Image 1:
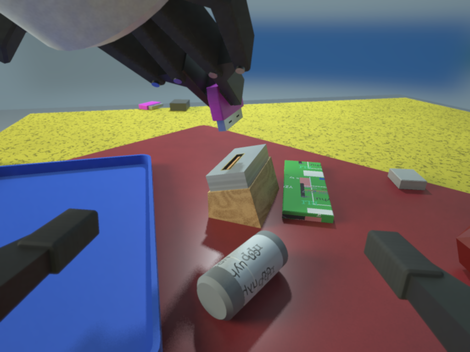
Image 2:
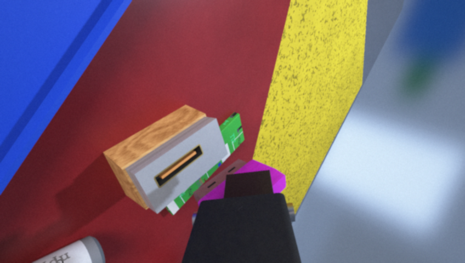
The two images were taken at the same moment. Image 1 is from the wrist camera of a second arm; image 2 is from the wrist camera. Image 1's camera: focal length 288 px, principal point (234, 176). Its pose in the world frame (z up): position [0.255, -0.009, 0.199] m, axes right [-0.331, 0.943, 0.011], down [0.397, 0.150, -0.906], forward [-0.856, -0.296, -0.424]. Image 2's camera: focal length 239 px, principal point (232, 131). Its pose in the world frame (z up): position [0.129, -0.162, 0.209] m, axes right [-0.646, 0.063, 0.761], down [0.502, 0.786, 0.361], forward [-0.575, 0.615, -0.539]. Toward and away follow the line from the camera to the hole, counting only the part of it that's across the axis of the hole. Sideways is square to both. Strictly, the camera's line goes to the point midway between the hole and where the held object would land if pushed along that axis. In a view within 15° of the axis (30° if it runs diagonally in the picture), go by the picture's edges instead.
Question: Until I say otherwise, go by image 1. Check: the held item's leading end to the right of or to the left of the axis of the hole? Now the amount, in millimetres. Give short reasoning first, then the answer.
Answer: Leading end at (231, 124), hole at (233, 161)
Gap along the axis ≈ 24.8 mm
Pushed straight in, it lands at (240, 158)
Its miss has a component of 7.3 px right
Scale that way ≈ 1.45 px/mm
Offset = 7.3 / 1.45 = 5.0 mm
Answer: right, 5.0 mm
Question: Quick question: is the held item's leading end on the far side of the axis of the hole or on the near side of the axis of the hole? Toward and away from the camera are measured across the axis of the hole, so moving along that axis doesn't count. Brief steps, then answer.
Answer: Image 1: leading end at (231, 124), hole at (233, 161)
Image 2: leading end at (218, 178), hole at (180, 164)
Let g be the gap along the axis, d the offset away from image 1's camera, and s the offset to the right in image 1
s ≈ 5.0 mm
In image 1 it looks 24.3 mm out along the axis: 0.96 g + 0.28 d = 24.3
In image 2 it looks -0.7 mm across the axis (down is positive): -0.98 d + 0.21 s = -0.7
Solving: g = 24.8 mm, d = 1.8 mm
Answer: far side
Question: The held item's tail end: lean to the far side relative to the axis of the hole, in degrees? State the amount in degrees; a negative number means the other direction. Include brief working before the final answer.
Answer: If it were straight, the held item would be seen about 81° from end-on
It's seen about 76° from end-on
Its tail end leans 81 - 76 = 5° to the near side, so its leading end points to the far side
Answer: -5
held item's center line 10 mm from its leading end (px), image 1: (228, 109)
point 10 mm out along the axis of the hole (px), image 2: (191, 169)
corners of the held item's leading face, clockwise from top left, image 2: (192, 192), (238, 158), (239, 166), (195, 200)
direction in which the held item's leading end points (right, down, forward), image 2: [-0.69, -0.24, 0.68]
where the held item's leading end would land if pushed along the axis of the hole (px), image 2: (188, 166)
